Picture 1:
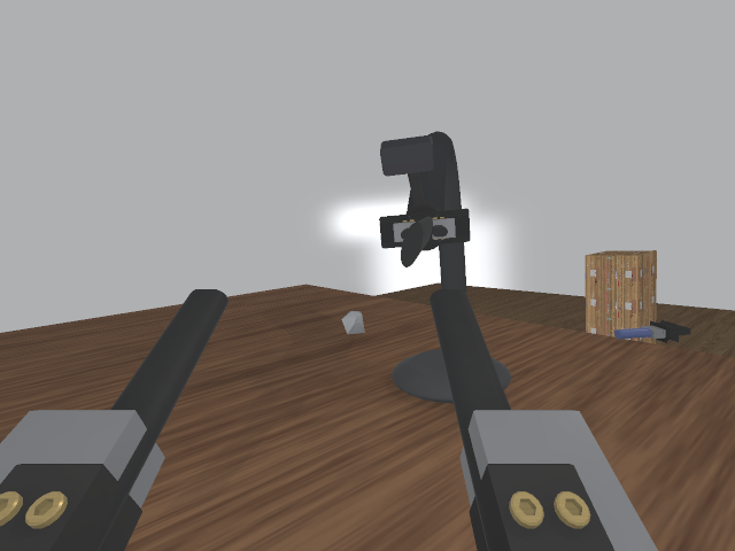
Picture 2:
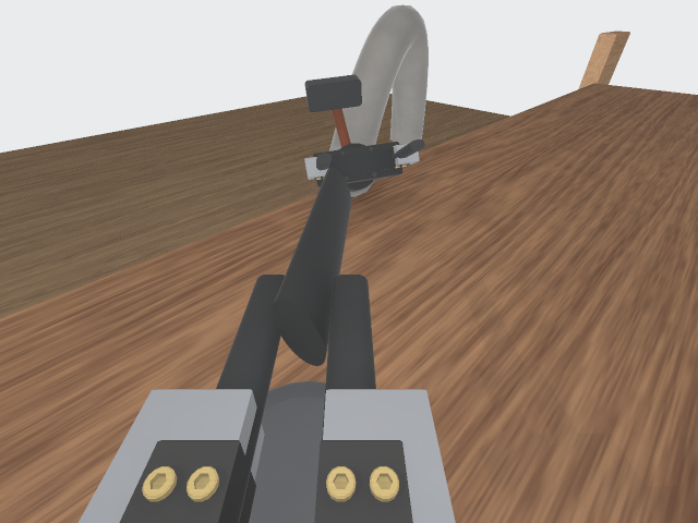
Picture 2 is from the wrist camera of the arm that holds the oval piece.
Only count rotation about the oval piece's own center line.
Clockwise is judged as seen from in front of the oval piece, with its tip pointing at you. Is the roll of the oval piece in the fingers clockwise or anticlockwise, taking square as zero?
clockwise
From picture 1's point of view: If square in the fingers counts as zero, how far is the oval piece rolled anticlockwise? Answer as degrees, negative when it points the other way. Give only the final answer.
-20
